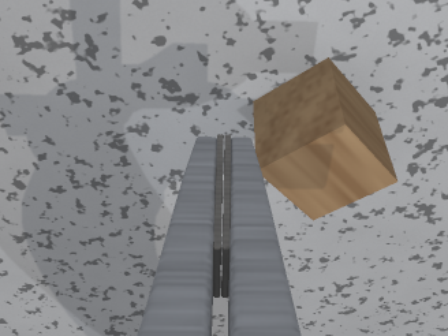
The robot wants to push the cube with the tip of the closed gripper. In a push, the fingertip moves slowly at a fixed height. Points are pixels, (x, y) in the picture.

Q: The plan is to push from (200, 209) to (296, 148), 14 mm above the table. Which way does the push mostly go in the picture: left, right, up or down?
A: right

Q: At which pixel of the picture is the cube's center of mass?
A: (320, 139)

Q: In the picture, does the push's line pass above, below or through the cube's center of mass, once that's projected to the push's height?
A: Through it

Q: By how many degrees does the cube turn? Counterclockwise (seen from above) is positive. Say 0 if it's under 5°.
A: 0
